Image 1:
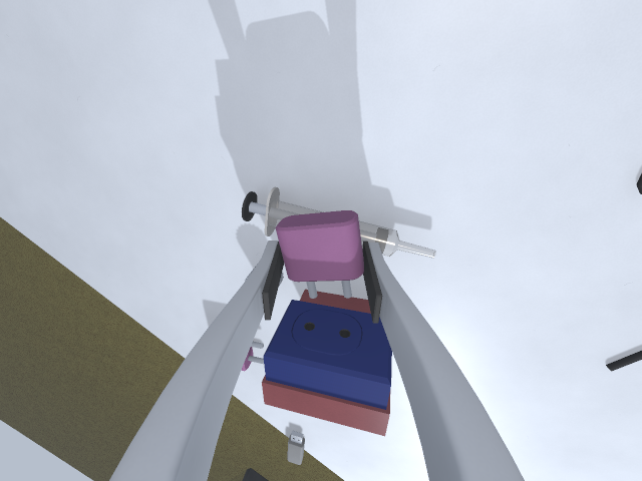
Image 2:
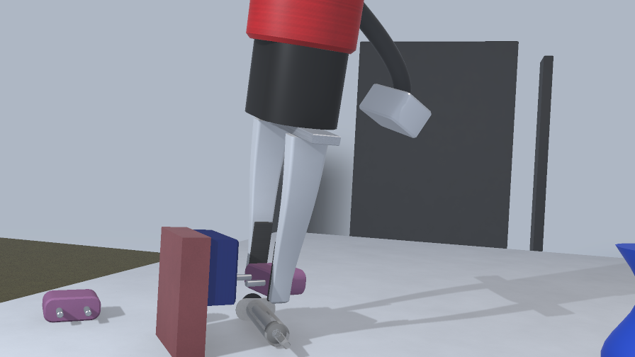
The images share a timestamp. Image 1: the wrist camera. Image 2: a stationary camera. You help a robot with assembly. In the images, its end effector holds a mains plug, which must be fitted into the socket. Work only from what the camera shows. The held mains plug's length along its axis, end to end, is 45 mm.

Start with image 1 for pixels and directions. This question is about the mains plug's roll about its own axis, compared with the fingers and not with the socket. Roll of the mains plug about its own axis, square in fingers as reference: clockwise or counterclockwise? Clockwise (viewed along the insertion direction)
clockwise

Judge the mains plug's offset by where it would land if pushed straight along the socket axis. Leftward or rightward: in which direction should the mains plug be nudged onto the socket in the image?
Leftward

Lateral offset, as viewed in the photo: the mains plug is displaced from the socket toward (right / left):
Right

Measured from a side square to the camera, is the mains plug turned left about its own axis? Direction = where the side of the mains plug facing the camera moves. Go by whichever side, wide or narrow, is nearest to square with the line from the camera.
yes

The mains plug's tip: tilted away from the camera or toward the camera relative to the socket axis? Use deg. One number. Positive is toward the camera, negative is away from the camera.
+3

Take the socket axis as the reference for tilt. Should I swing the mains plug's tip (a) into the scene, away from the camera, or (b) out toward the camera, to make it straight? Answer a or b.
a

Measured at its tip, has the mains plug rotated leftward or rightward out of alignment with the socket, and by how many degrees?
Rightward, 11°

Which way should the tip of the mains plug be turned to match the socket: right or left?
Left

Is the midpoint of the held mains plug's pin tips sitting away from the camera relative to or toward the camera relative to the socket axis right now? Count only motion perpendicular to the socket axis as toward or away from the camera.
away

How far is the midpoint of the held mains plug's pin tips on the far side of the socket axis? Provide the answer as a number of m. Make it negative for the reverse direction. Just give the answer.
+0.0112
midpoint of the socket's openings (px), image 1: [327, 329]
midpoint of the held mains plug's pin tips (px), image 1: [330, 296]
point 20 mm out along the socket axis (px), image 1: [327, 300]
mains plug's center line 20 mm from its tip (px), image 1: [324, 264]
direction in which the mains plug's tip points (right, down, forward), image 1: [0.17, 0.90, 0.39]
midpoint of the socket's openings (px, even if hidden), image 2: [222, 265]
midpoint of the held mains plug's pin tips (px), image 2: [239, 280]
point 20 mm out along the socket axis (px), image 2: [249, 264]
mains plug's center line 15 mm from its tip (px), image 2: [257, 279]
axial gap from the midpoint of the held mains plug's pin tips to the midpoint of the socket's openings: 0.0130 m
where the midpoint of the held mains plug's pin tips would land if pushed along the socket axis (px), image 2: [221, 281]
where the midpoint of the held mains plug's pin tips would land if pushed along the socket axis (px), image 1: [329, 314]
